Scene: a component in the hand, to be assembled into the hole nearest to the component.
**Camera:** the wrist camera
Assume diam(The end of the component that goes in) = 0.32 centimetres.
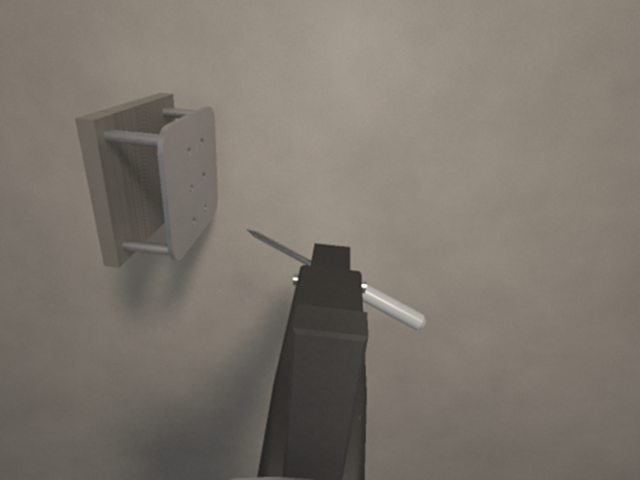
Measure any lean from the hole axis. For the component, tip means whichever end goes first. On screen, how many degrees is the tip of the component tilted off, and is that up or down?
22°, up
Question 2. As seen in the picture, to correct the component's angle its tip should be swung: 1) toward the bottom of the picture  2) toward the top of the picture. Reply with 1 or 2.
1
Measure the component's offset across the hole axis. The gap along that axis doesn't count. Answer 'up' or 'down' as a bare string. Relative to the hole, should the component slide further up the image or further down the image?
up
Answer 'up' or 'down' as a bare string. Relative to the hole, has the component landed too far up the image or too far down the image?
down
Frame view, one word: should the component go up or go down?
up
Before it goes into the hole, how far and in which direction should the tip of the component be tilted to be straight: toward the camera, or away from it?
3° toward the camera
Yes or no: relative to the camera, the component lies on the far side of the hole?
No
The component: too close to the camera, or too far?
Too close
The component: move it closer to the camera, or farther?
Farther
